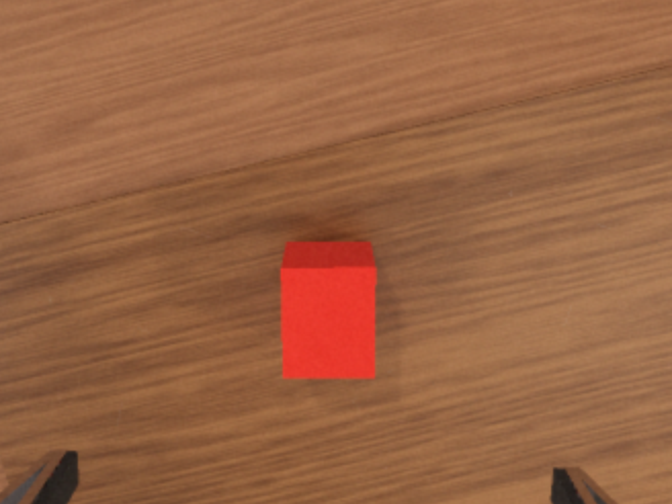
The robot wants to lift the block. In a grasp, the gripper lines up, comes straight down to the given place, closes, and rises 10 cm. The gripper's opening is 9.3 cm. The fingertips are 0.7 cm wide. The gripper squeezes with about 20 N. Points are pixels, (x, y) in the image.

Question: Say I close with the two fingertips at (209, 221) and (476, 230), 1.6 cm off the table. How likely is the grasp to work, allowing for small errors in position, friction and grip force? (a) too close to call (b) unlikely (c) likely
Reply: b
